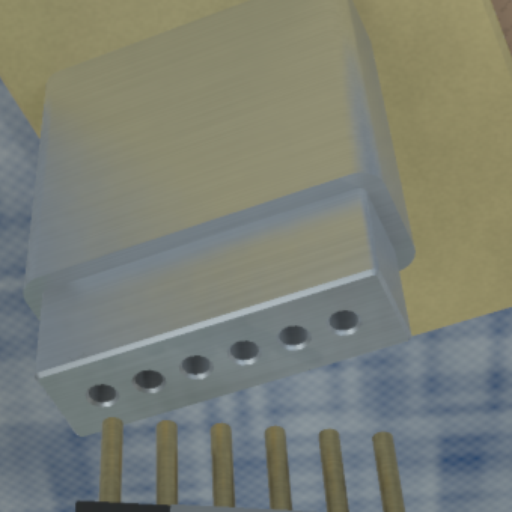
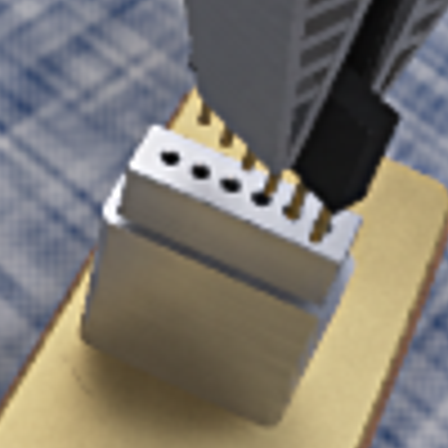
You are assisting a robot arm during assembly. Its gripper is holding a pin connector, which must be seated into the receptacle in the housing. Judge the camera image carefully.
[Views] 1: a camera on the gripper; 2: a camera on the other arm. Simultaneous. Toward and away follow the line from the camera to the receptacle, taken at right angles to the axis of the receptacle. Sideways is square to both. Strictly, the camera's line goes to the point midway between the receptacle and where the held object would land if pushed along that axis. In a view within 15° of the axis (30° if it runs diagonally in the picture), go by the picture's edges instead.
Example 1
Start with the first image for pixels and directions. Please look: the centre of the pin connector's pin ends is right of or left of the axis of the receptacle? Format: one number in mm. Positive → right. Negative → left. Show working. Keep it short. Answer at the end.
Leading end at (248, 431), receptacle at (220, 360)
Gap along the axis ≈ 7.1 mm
Pushed straight in, it lands at (244, 373)
Its miss has a component of 23.2 px right
Scale that way ≈ 10.28 px/mm
Offset = 23.2 / 10.28 = 2.3 mm
=> 2.3
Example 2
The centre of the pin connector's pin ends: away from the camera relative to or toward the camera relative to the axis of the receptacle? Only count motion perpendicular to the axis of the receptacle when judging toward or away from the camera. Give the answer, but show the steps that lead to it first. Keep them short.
The first image: leading end at (248, 431), receptacle at (220, 360)
The second image: leading end at (258, 178), receptacle at (246, 191)
Let g be the gap along the axis, d the offset away from the first image's camera, and s the offset to the right in the first image
s ≈ 2.3 mm
In the first image it looks 6.6 mm out along the axis: 0.74 g + 0.67 d - 0.01 s = 6.6
In the second image it looks 2.3 mm out along the axis: 0.64 g - 0.68 d - 0.35 s = 2.3
Solving: g = 7.1 mm, d = 2.1 mm
=> Away
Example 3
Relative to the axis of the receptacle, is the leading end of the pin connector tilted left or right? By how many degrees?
0°
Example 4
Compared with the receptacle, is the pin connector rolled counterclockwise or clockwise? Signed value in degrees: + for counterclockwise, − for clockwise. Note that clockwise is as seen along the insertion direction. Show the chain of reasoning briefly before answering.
Across its leading end, its midline runs from (105, 423) to (389, 438)
Matched to the receptacle, that would run from (118, 468) to (384, 392)
So it's rolled about 28° clockwise
=> -28
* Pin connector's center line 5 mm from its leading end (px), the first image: (250, 475)
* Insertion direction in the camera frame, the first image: [0.01, -0.59, 0.80]
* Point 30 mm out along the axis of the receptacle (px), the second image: (291, 55)
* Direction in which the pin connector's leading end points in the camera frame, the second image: [-0.08, 0.57, 0.82]
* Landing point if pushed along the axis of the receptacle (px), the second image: (248, 207)
